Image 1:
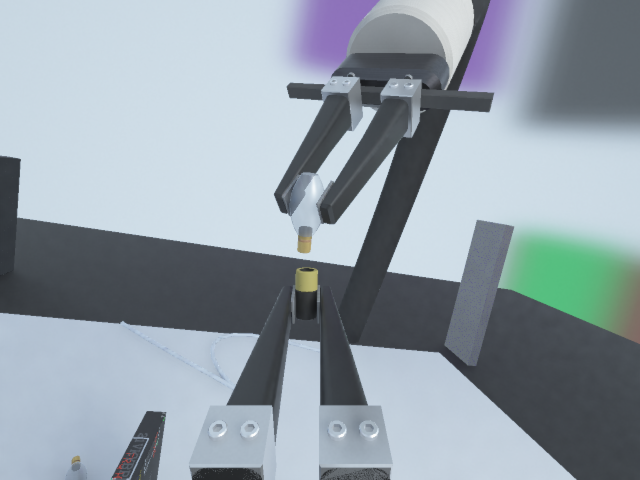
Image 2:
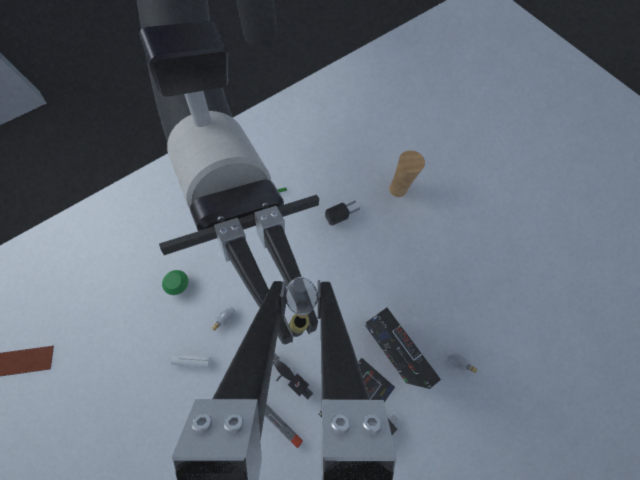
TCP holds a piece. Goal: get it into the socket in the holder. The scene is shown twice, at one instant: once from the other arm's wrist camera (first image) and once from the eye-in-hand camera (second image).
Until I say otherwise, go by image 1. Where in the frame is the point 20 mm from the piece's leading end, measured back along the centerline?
x=307, y=209
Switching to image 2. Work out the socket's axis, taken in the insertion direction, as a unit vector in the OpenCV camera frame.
[-0.17, 0.41, 0.90]
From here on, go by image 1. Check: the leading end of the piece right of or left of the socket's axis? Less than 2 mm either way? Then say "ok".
ok
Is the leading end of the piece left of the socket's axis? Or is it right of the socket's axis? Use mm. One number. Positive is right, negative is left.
-2
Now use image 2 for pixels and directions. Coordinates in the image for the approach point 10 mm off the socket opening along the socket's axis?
x=302, y=318
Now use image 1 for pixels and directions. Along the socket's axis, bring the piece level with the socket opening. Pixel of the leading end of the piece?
x=303, y=270
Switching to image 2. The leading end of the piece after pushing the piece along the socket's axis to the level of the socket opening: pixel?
x=300, y=316
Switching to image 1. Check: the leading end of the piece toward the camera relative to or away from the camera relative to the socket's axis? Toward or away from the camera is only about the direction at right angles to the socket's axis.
Toward
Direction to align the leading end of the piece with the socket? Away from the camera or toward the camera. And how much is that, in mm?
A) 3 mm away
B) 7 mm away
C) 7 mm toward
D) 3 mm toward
A
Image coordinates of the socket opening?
x=306, y=269
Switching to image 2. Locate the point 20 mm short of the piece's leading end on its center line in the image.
x=301, y=298
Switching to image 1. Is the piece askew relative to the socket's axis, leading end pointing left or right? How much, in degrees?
4 degrees left
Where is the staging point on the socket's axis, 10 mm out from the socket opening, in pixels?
x=307, y=249
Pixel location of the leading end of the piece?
x=303, y=250
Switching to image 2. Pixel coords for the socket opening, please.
x=300, y=321
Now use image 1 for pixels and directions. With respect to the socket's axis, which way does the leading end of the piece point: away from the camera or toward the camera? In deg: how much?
12 degrees away
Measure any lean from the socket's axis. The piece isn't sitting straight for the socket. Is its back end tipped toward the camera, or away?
Toward
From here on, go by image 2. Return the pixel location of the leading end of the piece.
x=302, y=312
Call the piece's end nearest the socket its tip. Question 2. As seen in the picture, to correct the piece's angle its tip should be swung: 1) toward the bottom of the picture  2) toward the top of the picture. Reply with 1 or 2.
2
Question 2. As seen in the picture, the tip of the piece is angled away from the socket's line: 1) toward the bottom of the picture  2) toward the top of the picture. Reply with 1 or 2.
1
